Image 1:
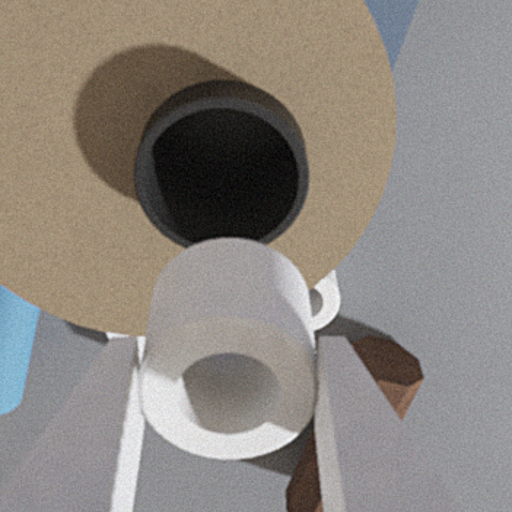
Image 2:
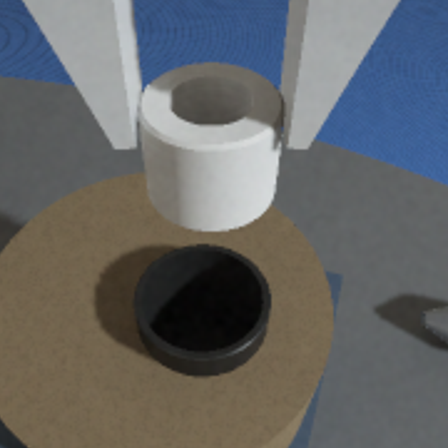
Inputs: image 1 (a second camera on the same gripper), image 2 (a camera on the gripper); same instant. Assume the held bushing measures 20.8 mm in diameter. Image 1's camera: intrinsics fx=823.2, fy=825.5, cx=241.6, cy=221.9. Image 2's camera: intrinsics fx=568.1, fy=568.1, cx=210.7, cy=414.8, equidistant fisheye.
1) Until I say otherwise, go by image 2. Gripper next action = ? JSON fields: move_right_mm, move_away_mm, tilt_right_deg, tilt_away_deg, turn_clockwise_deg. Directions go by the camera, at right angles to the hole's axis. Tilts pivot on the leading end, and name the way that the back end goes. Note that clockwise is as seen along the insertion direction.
{"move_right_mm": -1.9, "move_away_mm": 0.7, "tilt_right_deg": 0, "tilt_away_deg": 0, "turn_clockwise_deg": 0}
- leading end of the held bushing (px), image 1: x=230, y=306
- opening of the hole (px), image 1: x=221, y=181
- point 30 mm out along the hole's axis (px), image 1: x=217, y=276
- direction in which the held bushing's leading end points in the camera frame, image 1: [0.00, -0.48, 0.88]
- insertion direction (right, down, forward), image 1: [0.00, -0.48, 0.88]
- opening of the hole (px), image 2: x=202, y=297
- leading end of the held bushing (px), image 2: x=211, y=183
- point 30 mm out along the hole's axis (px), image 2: x=200, y=206
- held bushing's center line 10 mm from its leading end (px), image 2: x=211, y=138
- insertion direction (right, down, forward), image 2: [0.00, 0.35, 0.94]
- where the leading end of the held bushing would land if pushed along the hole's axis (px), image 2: x=210, y=300
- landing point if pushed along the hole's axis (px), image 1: x=232, y=184
